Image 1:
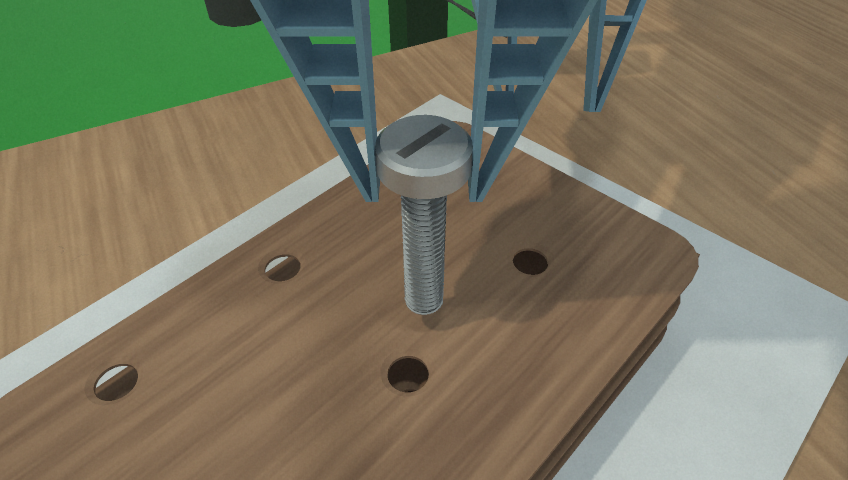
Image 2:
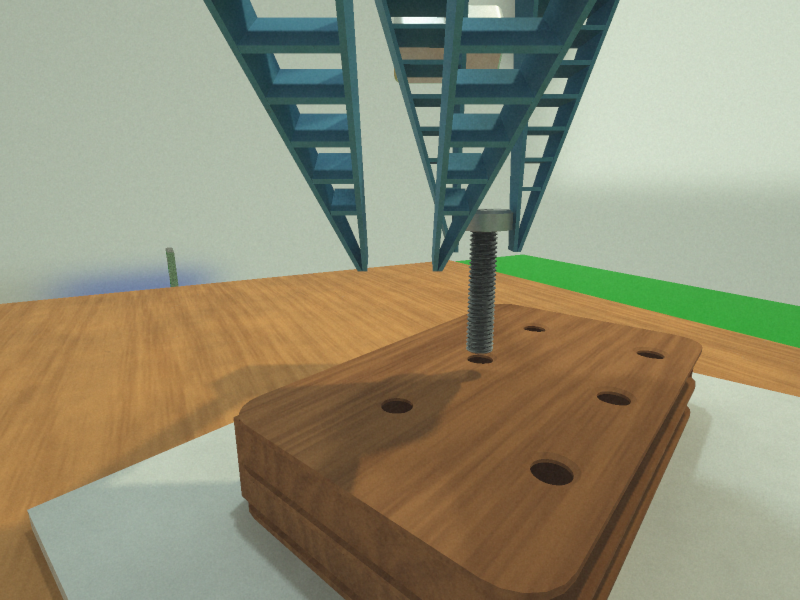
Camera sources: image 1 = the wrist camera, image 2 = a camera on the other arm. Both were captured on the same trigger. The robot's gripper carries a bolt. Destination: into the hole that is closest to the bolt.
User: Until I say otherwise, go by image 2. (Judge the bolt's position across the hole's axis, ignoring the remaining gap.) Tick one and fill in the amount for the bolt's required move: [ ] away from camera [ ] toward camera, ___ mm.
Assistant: Away from camera, 19.0 mm

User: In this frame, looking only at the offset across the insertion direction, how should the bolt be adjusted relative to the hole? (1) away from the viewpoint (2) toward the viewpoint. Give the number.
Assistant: 1

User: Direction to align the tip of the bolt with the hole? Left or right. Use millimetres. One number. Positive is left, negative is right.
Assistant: -0.5
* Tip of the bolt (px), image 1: (423, 300)
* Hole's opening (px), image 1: (407, 371)
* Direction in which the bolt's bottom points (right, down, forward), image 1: [0.00, 0.68, 0.73]
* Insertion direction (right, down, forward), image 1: [0.01, 0.69, 0.73]
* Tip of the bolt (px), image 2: (479, 349)
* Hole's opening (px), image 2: (480, 357)
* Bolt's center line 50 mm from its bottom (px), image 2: (483, 236)
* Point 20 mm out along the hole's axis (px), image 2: (482, 318)
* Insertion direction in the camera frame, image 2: [0.00, 0.97, 0.25]
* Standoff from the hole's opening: 11.0 mm
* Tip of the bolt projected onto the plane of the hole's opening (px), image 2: (478, 372)
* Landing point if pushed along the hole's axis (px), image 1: (424, 321)

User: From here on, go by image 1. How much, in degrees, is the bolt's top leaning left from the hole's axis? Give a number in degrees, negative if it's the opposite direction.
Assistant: 0

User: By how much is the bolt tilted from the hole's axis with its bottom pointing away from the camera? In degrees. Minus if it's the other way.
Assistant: 1
